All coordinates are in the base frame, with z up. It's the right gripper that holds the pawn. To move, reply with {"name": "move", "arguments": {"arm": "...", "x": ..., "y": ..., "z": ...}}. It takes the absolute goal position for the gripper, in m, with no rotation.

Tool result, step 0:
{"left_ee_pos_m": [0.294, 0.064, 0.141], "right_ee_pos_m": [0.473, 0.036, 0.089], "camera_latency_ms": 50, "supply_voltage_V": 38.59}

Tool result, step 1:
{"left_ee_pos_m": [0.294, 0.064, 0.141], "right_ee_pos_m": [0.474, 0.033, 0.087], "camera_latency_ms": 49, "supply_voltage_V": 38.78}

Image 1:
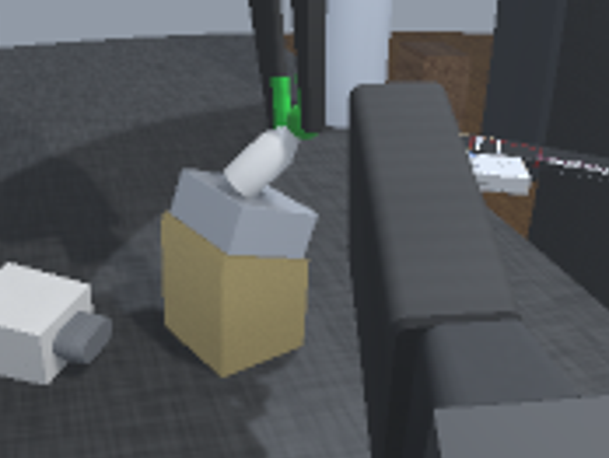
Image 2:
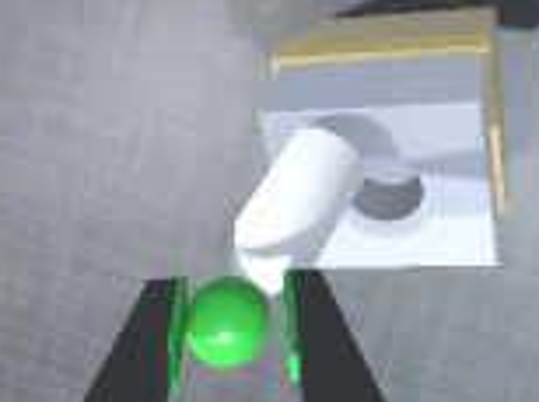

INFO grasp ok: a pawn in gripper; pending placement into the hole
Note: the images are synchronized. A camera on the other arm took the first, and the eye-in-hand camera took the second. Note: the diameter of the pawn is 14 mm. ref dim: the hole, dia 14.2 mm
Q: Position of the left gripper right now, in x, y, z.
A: [0.294, 0.064, 0.141]
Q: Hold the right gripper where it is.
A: {"name": "move", "arguments": {"arm": "right", "x": 0.474, "y": 0.033, "z": 0.087}}
